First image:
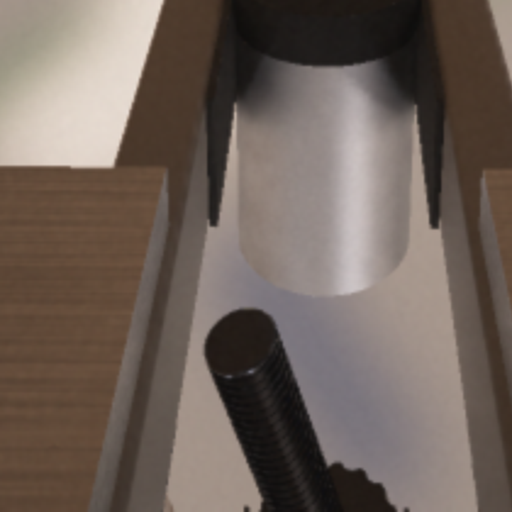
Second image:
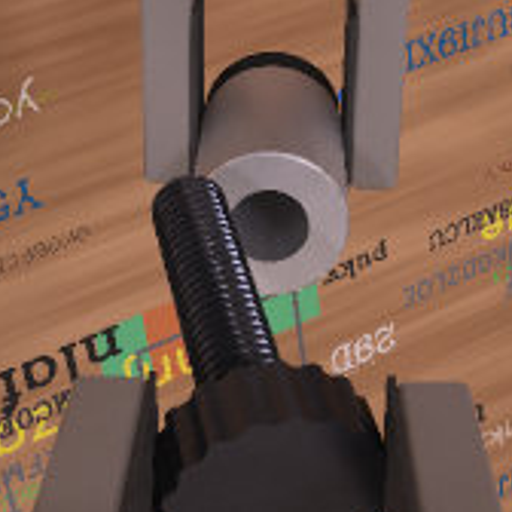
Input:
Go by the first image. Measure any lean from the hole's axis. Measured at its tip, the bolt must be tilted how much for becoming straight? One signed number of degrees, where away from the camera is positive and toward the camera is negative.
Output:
+7°

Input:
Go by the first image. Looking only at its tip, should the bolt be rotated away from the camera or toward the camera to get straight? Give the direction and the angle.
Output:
Away from the camera, 7°

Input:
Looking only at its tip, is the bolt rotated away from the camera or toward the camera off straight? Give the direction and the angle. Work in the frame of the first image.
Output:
Toward the camera, 7°

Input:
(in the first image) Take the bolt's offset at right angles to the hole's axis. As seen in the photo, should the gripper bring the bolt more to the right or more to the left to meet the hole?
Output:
It should bring it more to the right.

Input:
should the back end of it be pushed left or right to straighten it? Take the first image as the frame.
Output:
left

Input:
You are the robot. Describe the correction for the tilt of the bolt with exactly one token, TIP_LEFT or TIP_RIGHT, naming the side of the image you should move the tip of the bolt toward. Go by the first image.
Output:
TIP_RIGHT

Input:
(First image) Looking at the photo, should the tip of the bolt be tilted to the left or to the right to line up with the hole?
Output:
To the right.

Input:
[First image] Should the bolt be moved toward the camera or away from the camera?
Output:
away from the camera

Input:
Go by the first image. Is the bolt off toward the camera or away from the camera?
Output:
toward the camera

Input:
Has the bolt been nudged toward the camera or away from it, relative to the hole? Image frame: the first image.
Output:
Toward it
